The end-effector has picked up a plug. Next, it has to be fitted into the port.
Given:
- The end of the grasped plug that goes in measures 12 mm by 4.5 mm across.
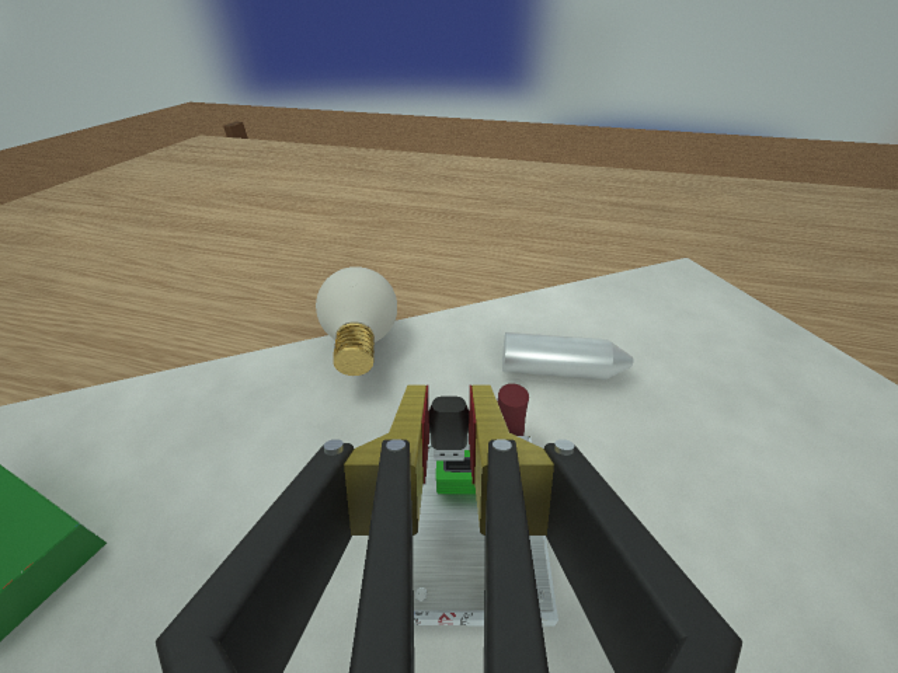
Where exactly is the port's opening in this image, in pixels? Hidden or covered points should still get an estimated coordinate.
(459, 464)
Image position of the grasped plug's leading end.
(449, 455)
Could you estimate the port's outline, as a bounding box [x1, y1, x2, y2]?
[445, 459, 473, 469]
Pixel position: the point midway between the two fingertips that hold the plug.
(449, 412)
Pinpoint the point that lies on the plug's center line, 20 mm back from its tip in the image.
(449, 430)
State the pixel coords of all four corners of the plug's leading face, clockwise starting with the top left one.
(434, 450), (463, 450), (463, 461), (434, 461)
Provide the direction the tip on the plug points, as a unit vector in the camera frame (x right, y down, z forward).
[0.00, 0.68, 0.73]
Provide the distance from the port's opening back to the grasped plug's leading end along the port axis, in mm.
25.9 mm
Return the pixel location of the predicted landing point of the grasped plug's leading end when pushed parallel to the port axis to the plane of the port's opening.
(448, 480)
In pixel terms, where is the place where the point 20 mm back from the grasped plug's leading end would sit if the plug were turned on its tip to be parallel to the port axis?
(449, 432)
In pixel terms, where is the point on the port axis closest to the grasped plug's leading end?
(460, 438)
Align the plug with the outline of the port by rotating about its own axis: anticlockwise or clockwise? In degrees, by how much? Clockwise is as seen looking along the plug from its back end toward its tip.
0°
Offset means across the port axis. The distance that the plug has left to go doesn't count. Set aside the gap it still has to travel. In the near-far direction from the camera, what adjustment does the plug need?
Move it farther from the camera.
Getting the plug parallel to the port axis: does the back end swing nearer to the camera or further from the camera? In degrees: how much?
nearer, 1°
